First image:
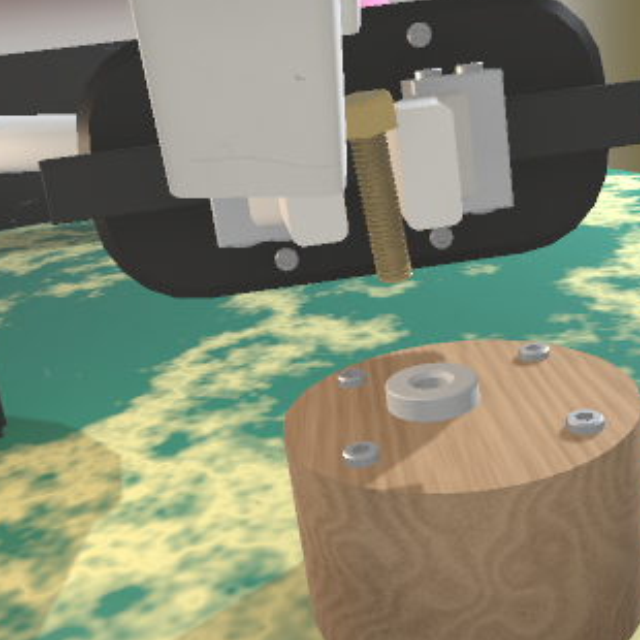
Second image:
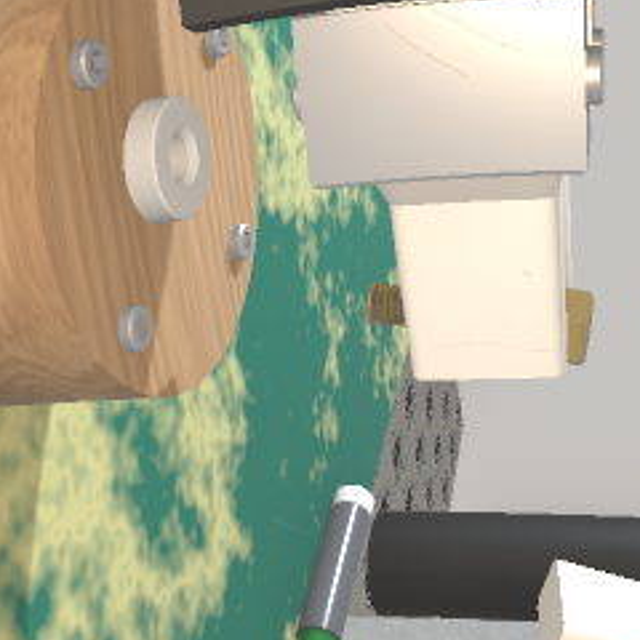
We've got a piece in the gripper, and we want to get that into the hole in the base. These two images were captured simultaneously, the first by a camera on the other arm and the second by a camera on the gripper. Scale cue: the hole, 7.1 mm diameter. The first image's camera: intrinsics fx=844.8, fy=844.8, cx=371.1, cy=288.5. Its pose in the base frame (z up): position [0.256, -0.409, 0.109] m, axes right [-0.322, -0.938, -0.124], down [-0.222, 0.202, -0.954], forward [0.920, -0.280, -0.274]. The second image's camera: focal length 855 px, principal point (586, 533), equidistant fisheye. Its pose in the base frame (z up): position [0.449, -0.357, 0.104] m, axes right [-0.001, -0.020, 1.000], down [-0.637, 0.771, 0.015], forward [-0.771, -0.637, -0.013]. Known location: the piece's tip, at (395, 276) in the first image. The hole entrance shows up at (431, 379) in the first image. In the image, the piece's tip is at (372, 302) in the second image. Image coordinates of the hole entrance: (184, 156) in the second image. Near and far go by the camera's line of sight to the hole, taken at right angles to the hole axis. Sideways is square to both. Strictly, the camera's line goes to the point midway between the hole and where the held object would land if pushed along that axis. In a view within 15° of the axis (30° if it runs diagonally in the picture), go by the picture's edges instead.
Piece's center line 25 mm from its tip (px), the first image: (365, 128)
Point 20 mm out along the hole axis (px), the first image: (420, 283)
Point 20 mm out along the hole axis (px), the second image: (313, 142)
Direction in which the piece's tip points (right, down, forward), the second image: [-0.99, -0.15, 0.01]
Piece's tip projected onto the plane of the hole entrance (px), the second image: (190, 312)
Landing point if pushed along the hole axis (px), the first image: (414, 431)
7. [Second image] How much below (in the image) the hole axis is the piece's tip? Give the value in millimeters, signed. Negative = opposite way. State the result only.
+22.8
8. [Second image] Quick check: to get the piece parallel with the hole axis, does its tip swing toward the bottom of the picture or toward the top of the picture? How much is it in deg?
Down, 7.3 degrees
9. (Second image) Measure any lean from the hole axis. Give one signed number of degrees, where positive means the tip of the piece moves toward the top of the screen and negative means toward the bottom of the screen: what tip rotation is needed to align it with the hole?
-7.3
